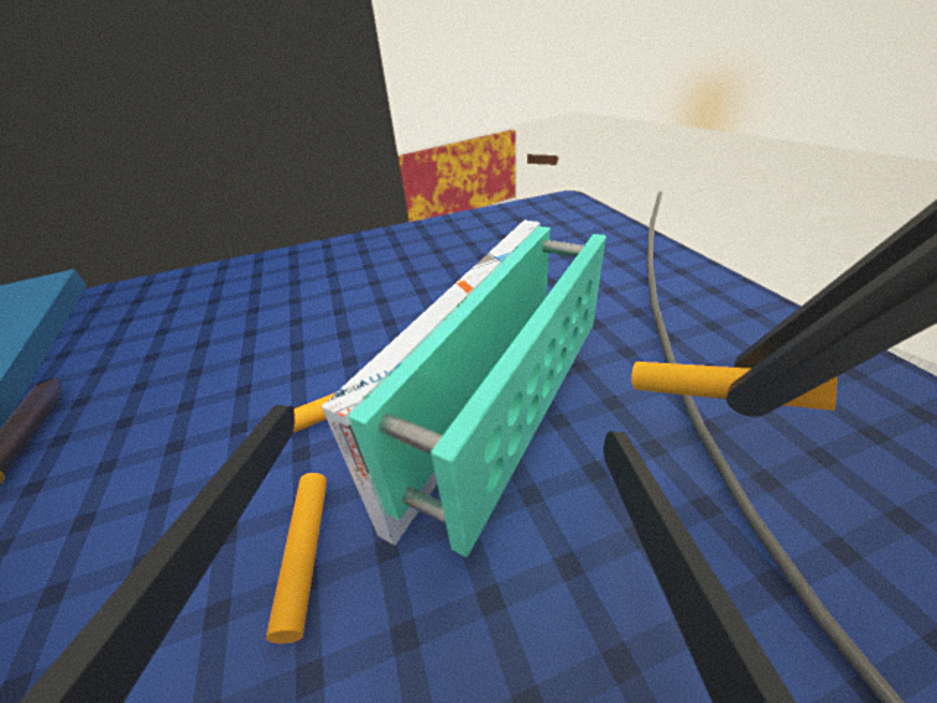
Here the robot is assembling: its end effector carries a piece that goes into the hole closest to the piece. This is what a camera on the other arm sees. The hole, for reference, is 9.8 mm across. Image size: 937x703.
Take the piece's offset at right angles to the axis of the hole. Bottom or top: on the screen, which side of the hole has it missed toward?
top

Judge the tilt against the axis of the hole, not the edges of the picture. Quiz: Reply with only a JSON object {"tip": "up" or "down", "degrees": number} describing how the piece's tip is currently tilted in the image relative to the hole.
{"tip": "down", "degrees": 11}

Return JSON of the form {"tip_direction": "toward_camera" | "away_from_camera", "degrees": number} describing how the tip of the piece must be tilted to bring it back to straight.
{"tip_direction": "toward_camera", "degrees": 15}
